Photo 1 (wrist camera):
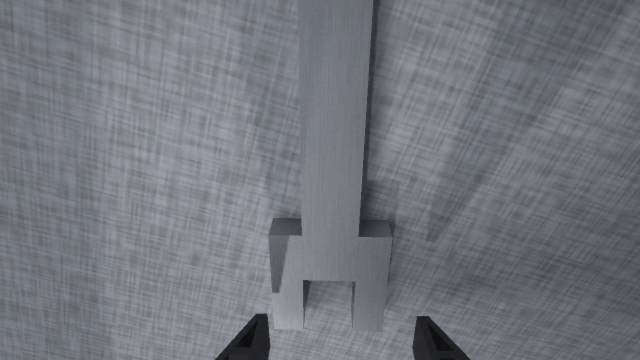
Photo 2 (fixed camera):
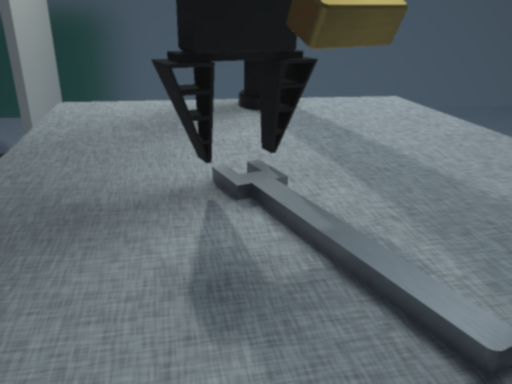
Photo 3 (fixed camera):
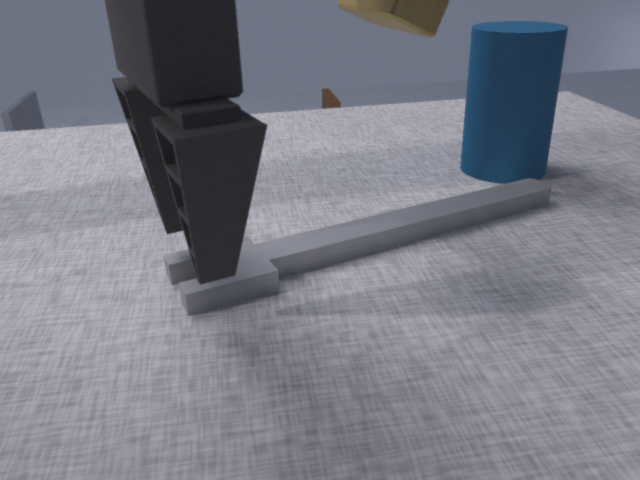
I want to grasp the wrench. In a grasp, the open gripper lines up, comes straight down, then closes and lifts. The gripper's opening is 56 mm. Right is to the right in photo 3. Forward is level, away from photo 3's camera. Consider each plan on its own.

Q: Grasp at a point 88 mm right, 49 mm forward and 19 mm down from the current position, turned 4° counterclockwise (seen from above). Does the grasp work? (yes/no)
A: yes

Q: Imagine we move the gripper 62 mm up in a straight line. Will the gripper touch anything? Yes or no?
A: No

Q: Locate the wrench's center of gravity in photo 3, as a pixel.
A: [366, 235]

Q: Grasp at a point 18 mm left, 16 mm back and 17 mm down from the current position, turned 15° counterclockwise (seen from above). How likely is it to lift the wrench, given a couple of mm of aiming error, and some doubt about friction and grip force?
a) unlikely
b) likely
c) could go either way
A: a

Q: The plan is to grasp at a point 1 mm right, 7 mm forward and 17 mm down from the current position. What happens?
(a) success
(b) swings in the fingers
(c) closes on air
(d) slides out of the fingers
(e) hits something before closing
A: b

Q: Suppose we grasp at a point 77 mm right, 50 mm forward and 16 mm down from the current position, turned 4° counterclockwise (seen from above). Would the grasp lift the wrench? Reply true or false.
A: true
